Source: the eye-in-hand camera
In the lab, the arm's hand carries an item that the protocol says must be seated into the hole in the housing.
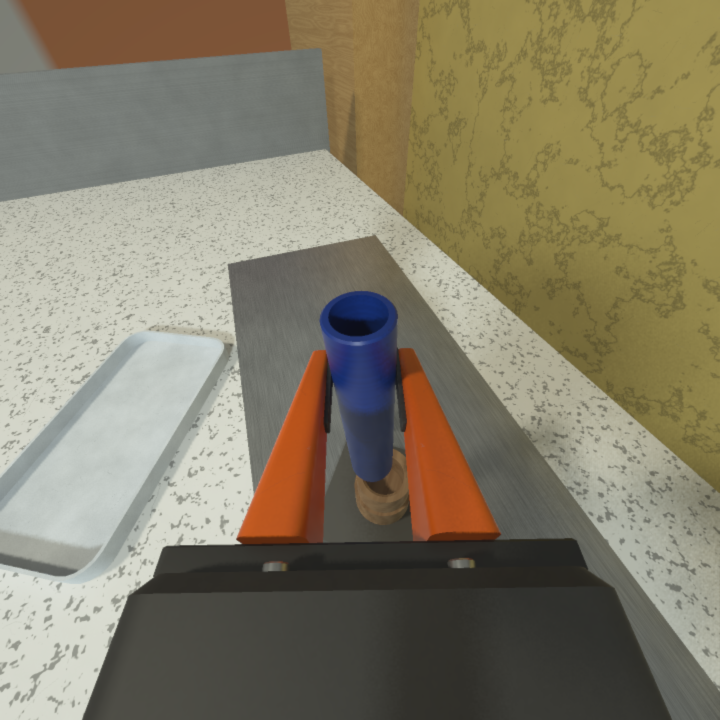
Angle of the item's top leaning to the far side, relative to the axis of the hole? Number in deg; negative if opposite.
-2
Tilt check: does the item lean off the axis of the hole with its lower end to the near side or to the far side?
Far side
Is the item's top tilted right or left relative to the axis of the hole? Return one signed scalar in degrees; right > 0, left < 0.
-2
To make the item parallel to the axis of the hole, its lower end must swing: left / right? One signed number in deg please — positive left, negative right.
2
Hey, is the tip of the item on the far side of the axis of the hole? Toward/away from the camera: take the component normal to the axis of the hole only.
No
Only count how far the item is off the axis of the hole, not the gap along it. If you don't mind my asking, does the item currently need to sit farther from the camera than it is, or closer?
farther
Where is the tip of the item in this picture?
(372,461)
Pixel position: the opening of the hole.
(384,473)
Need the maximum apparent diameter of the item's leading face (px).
41 px
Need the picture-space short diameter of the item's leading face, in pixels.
39 px
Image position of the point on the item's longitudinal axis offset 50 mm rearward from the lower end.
(367,414)
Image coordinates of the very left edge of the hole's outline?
(364,471)
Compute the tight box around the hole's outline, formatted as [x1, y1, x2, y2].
[364, 454, 404, 493]
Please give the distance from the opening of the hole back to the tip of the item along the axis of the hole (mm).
44.1 mm
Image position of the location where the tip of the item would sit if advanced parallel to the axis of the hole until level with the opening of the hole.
(371,489)
